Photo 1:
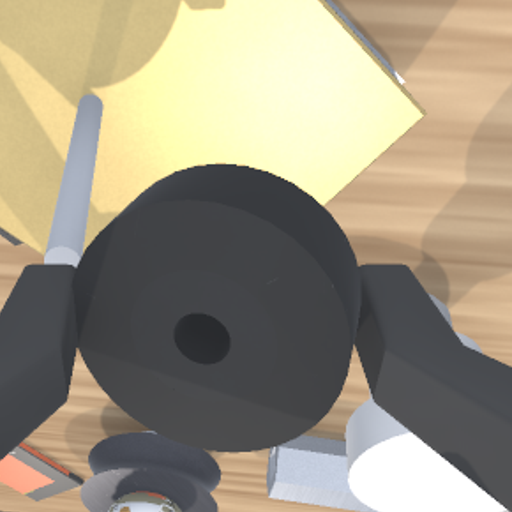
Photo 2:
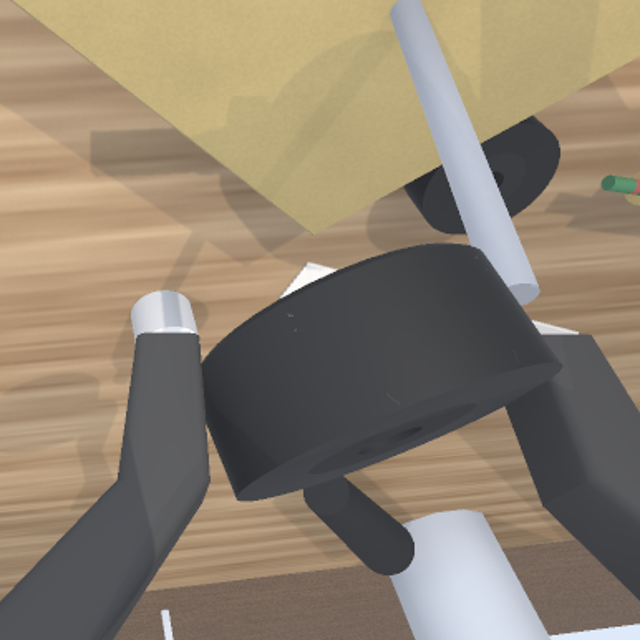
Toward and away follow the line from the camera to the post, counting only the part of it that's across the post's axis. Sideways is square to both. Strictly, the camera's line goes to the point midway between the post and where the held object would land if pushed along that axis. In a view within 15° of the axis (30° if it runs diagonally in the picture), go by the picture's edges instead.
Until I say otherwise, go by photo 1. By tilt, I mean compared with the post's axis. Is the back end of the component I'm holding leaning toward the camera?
Yes.
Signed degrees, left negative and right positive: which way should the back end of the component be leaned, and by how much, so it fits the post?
+21°
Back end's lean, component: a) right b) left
b
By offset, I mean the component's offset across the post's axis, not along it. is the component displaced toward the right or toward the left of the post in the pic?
toward the right
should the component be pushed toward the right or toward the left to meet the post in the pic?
toward the left
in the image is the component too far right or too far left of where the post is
too far right
